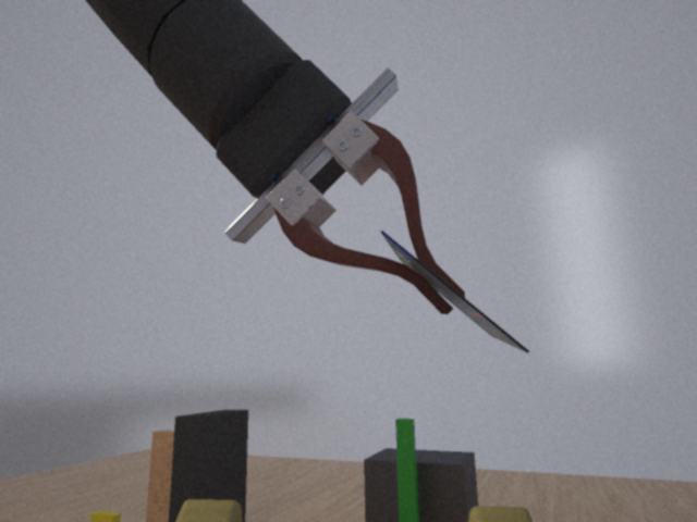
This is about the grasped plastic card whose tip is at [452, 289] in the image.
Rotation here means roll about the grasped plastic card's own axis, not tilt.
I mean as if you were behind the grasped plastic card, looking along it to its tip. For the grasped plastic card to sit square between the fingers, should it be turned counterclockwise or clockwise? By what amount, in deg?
6° counterclockwise

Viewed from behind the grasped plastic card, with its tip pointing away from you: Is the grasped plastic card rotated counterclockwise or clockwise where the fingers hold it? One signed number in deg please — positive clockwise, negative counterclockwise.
6

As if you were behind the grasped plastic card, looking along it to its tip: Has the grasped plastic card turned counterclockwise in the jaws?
no
